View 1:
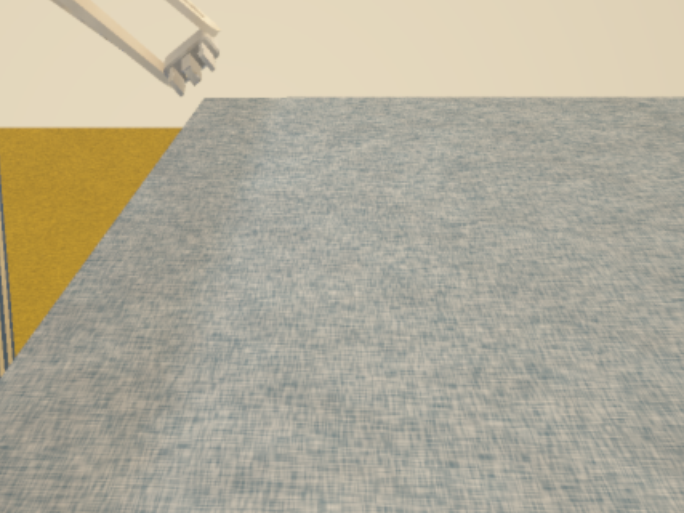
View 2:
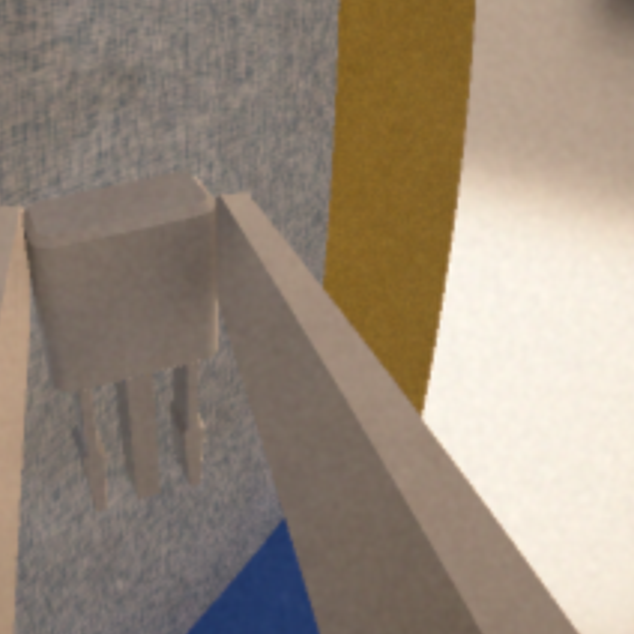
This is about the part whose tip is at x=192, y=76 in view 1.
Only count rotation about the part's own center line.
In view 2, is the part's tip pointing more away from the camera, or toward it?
away
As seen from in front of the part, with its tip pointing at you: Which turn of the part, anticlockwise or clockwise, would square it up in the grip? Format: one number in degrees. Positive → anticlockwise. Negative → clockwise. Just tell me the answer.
12
